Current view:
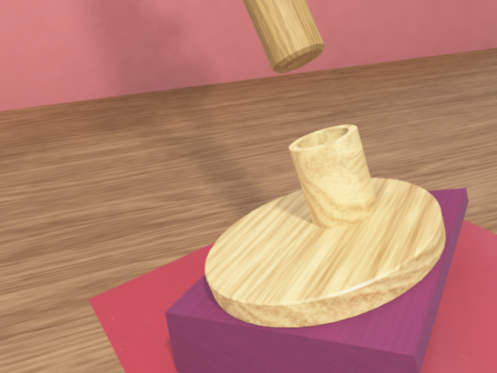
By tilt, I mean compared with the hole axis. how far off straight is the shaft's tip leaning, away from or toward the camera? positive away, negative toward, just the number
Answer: -16°
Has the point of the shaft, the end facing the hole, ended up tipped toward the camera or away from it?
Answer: Toward the camera
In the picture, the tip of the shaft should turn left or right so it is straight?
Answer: left
